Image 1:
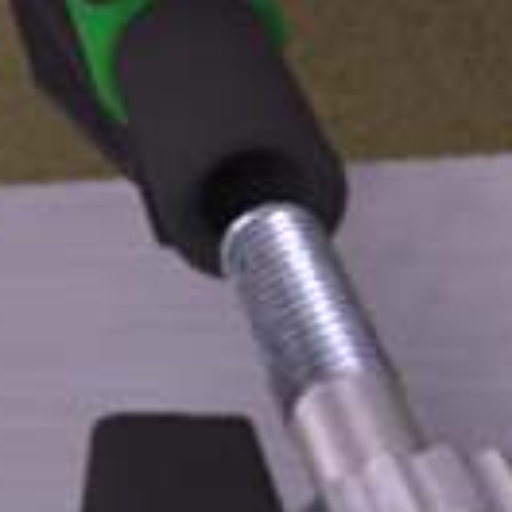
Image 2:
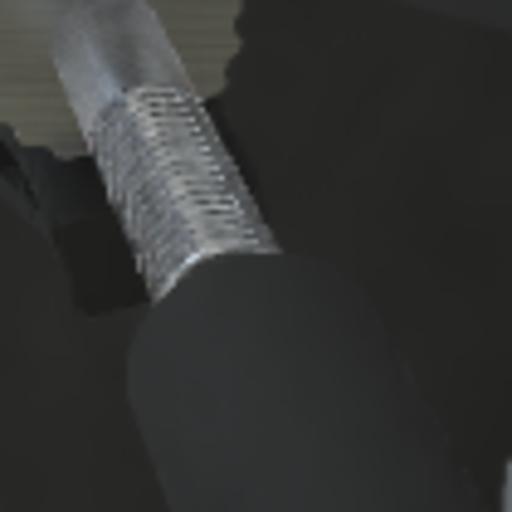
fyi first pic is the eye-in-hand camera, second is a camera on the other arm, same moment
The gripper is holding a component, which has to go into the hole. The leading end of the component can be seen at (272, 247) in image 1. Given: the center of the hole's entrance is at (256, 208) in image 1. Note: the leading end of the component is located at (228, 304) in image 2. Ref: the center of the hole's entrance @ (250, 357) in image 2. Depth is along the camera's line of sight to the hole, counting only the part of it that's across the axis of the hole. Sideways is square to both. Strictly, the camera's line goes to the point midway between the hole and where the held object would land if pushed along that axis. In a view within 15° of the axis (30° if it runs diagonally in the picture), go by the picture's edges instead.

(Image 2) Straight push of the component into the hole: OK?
Yes. It's lined up and straight, so push it straight in.
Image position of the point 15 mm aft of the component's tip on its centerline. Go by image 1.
(325, 366)
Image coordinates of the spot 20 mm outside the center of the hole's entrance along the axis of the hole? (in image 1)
(324, 360)
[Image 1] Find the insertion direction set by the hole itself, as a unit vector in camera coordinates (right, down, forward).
[-0.02, -0.56, 0.83]
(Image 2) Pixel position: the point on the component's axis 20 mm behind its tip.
(153, 143)
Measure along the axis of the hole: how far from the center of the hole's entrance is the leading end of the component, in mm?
5.5 mm
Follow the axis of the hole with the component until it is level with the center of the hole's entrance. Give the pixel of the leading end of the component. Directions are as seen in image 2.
(252, 356)
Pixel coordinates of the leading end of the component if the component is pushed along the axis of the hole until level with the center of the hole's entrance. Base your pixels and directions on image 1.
(256, 209)
